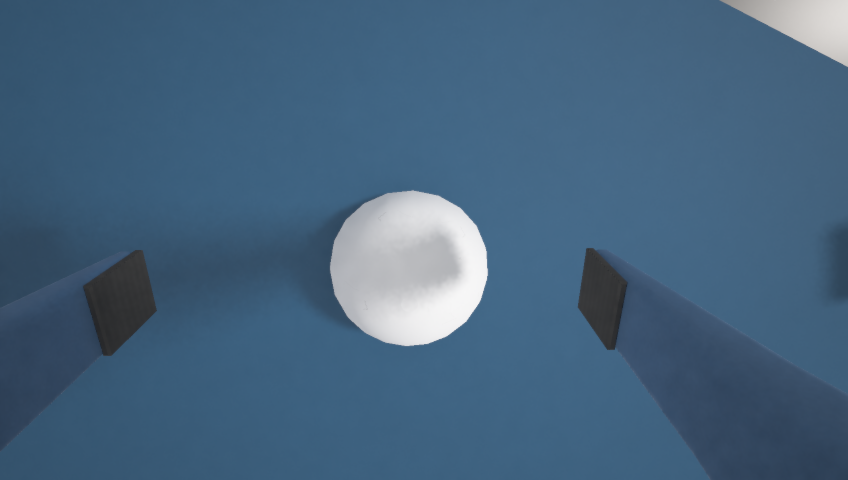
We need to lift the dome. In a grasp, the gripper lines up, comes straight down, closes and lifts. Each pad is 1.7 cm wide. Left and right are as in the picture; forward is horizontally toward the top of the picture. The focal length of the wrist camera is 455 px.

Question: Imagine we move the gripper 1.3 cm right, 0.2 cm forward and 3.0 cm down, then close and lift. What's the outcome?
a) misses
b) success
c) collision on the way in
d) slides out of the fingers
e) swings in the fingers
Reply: d

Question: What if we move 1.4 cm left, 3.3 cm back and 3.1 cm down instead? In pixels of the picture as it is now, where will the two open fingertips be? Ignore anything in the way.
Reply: [180, 328] and [497, 324]
